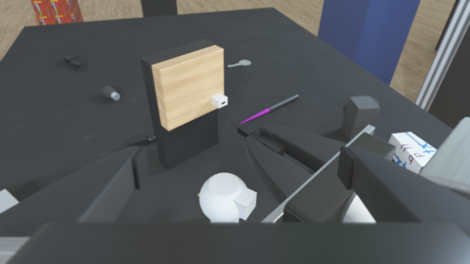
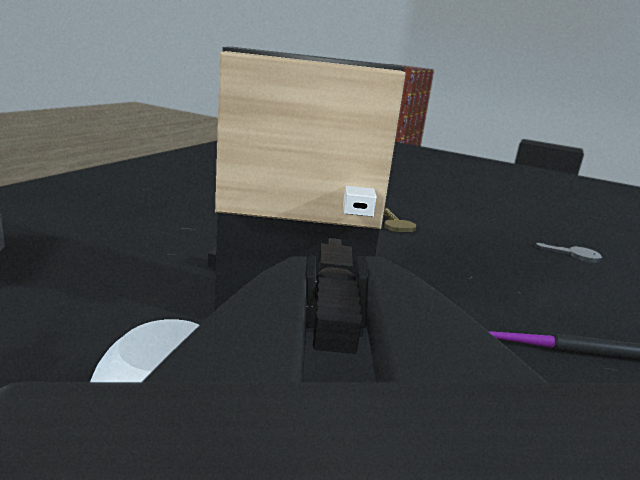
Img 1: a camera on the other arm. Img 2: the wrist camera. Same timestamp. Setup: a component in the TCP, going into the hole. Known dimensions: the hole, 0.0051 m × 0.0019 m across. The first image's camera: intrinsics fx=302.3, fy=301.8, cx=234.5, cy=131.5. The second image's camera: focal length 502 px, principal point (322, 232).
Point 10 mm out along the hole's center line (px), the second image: (362, 214)
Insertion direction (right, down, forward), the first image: [-0.68, -0.46, 0.58]
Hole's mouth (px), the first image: (223, 103)
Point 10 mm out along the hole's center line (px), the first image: (230, 107)
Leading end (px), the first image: (232, 121)
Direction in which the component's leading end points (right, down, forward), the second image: [0.01, -0.36, 0.93]
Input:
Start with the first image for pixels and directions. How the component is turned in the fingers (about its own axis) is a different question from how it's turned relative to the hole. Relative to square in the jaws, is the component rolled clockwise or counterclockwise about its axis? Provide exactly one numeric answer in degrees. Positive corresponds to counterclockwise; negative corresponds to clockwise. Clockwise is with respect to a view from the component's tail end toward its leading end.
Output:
-6
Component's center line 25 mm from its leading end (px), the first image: (251, 134)
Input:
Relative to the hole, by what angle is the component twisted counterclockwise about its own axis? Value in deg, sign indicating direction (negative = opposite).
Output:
0
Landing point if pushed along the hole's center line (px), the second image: (333, 216)
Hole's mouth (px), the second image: (360, 205)
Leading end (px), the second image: (334, 240)
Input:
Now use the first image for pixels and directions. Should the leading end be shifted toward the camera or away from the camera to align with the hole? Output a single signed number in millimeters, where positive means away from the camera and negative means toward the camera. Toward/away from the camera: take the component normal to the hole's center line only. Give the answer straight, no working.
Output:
3.0
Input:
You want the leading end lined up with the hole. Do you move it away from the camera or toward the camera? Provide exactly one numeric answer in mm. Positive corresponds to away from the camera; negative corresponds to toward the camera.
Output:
3.0
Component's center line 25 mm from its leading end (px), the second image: (335, 272)
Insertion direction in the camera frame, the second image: [0.00, -0.36, 0.93]
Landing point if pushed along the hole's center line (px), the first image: (216, 111)
